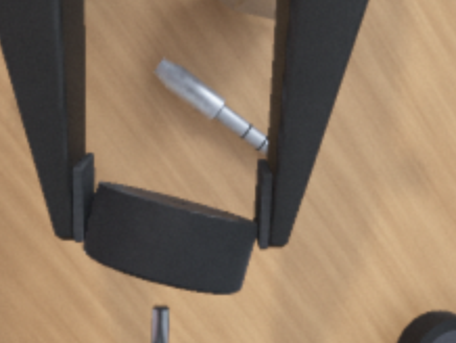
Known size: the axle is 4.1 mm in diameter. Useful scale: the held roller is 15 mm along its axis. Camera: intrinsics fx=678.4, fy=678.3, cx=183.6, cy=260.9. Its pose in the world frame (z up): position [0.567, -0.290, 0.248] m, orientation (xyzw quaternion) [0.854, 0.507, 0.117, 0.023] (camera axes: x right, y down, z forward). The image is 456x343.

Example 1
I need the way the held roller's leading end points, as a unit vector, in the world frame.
[0.74, -0.67, -0.03]
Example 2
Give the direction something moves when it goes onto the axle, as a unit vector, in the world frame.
[0.87, -0.50, 0.00]
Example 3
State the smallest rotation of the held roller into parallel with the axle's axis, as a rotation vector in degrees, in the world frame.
[-1, -2, 13]
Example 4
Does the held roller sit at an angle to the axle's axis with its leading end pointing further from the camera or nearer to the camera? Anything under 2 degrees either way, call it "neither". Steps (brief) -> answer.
If it were straight, the held roller would be seen about 80° from end-on
It's seen about 81° from end-on
Its tail end leans 81 - 80 = 1° further from the camera, so its leading end points nearer to the camera
So: neither
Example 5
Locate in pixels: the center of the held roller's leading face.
(161, 270)
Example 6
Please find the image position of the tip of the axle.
(160, 305)
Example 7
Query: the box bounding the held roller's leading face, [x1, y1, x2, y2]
[81, 246, 240, 296]
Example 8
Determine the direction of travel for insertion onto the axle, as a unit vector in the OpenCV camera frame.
[-0.03, 0.99, 0.16]
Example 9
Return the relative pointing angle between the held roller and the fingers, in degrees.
17
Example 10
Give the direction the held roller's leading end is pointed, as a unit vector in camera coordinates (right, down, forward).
[-0.26, 0.96, 0.14]
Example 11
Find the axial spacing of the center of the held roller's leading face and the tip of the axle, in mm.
7.5
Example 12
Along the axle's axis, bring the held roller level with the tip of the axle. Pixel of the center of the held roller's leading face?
(160, 303)
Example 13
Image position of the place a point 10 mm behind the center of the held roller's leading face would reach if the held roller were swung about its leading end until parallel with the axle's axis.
(163, 225)
